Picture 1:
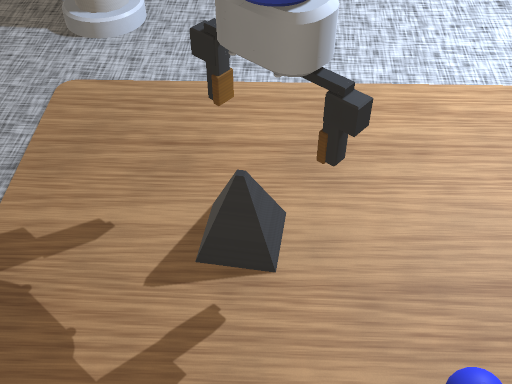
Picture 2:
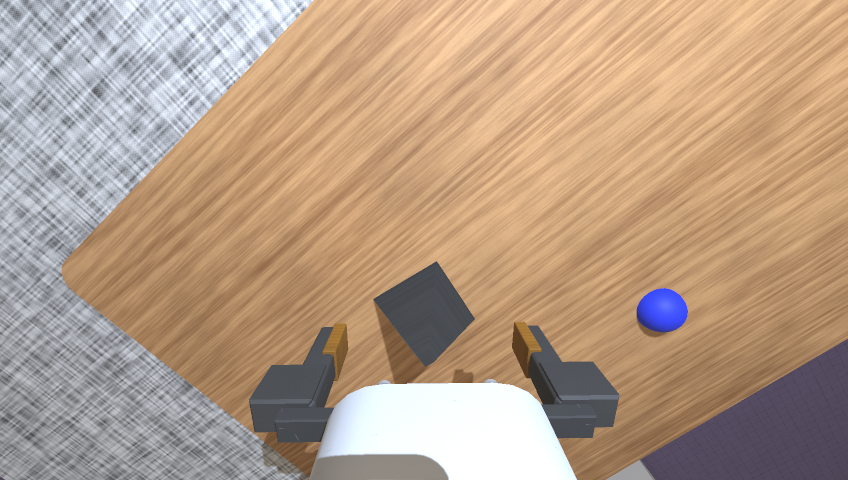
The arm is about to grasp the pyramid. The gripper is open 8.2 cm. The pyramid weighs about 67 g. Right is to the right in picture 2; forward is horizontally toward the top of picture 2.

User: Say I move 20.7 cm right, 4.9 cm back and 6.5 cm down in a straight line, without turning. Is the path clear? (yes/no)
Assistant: yes
